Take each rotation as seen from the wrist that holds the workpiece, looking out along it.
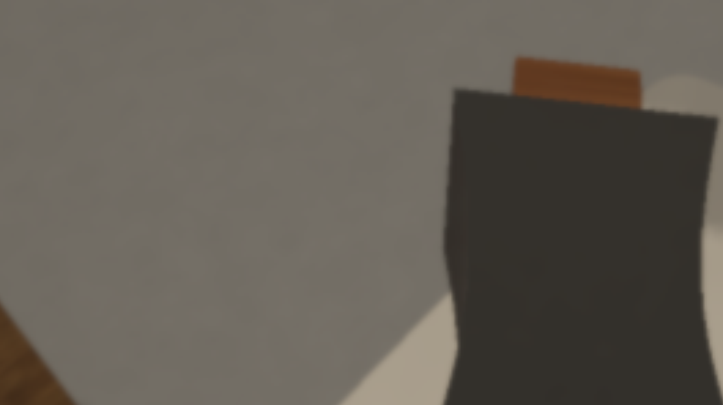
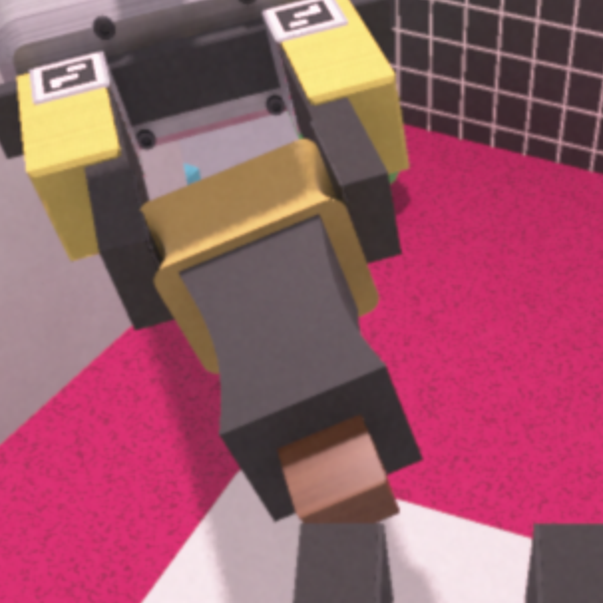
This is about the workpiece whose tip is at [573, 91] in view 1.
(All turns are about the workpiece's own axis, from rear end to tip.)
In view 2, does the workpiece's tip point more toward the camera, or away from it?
Toward

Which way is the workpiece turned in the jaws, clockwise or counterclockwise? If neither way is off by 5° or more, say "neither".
Clockwise
